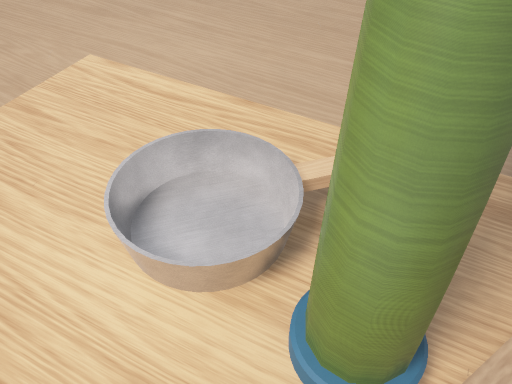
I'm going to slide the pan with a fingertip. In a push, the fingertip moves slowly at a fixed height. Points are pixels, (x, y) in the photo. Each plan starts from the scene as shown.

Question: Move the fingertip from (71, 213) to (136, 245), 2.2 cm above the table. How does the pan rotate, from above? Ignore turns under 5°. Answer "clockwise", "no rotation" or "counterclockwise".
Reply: counterclockwise

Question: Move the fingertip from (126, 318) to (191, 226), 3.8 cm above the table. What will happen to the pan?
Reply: It slides along with almost no turn.

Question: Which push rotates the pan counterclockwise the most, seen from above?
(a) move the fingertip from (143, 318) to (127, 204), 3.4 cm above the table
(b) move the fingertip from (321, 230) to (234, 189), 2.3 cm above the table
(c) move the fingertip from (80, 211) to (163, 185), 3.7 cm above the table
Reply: (b)
